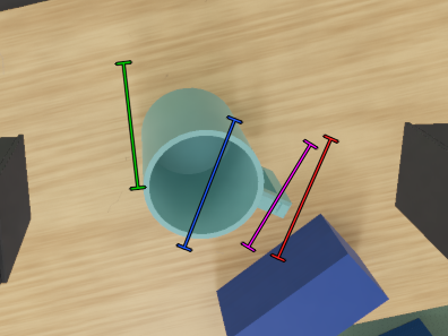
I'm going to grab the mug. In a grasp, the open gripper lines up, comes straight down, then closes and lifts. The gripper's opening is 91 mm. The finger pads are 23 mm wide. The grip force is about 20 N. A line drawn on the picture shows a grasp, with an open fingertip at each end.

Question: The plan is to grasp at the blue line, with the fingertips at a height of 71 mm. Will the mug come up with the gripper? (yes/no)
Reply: yes
